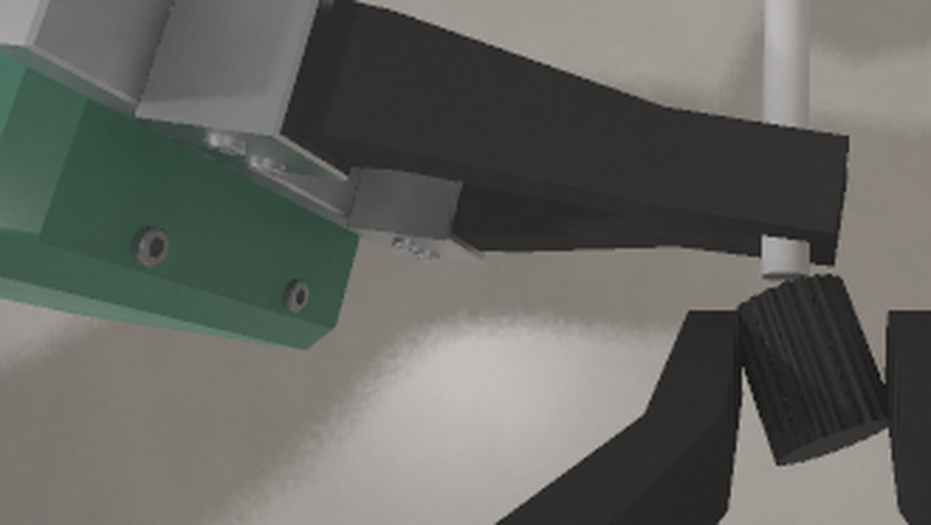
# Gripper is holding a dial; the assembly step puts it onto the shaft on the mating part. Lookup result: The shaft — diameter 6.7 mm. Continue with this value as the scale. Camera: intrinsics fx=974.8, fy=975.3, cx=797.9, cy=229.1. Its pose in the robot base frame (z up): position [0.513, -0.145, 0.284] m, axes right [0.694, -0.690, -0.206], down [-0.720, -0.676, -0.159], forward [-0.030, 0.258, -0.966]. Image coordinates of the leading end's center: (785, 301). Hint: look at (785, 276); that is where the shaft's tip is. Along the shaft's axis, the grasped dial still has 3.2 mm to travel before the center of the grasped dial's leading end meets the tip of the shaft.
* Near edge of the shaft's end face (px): (785, 271)
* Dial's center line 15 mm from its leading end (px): (822, 402)
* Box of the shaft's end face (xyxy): [760, 271, 809, 281]
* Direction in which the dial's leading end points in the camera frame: [-0.34, -0.88, 0.34]
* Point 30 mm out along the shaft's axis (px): (783, 501)
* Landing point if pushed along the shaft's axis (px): (785, 278)
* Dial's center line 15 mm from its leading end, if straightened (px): (784, 410)
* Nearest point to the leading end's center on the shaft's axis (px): (784, 299)
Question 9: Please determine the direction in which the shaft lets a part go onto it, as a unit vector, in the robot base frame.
[0.69, 0.72, -0.08]
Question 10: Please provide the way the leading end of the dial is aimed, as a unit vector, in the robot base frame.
[0.39, 0.91, -0.12]
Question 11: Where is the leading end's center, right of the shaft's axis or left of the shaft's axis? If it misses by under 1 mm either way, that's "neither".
neither
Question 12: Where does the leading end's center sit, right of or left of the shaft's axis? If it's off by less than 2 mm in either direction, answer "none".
none
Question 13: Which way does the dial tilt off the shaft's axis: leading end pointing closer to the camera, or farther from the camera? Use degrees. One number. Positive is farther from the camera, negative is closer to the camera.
+7
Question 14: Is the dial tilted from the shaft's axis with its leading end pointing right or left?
Left
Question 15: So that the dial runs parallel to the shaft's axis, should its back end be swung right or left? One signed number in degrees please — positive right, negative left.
-20
